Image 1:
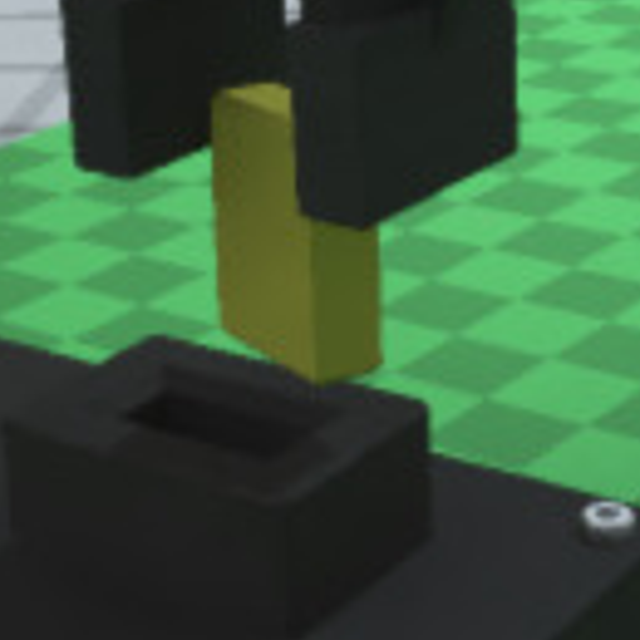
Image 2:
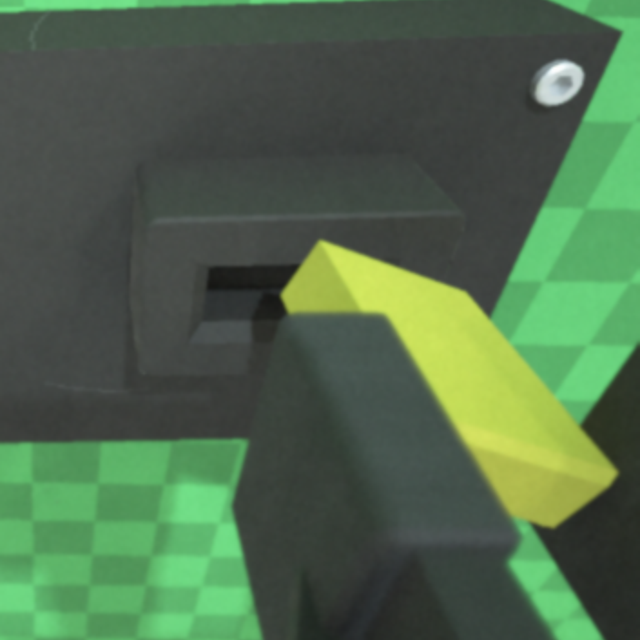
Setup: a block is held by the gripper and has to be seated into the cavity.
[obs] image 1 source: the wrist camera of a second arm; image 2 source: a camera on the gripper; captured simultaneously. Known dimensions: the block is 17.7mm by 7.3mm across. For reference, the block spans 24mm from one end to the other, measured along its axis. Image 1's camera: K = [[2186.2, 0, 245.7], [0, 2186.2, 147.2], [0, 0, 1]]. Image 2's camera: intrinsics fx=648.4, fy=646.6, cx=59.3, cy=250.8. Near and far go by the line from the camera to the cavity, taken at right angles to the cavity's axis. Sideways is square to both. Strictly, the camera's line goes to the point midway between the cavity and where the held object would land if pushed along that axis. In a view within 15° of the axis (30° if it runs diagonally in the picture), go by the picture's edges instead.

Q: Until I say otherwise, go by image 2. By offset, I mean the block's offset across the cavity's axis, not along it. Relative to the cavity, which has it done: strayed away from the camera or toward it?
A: toward

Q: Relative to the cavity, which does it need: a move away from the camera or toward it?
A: away

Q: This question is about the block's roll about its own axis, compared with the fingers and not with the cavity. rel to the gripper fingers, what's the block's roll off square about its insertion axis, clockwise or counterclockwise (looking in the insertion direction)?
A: clockwise
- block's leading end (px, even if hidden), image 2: [369, 288]

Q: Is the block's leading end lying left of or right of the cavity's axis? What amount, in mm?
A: right, 8.3 mm
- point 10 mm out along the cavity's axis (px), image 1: [206, 311]
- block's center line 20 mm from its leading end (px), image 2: [465, 435]
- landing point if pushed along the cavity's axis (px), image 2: [353, 262]
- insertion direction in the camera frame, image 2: [0.01, -0.58, 0.82]
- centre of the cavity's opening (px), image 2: [289, 303]
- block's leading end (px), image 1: [299, 355]
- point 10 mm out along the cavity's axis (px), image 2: [316, 364]

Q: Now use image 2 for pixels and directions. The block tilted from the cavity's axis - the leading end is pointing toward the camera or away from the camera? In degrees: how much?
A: away, 2 deg

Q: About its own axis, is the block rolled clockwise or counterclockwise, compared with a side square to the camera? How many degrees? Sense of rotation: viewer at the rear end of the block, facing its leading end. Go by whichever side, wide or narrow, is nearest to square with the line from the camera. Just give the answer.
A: counterclockwise, 31 deg

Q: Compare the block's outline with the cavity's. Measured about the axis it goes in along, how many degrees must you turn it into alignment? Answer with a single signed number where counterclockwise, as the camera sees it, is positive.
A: +23 degrees

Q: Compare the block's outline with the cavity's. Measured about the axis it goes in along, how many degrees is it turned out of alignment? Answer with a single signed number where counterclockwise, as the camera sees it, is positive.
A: -23 degrees
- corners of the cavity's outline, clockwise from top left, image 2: [211, 276], [379, 272], [362, 328], [204, 332]
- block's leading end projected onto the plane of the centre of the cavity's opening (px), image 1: [301, 400]
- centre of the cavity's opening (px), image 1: [213, 409]
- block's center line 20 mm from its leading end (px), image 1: [291, 150]
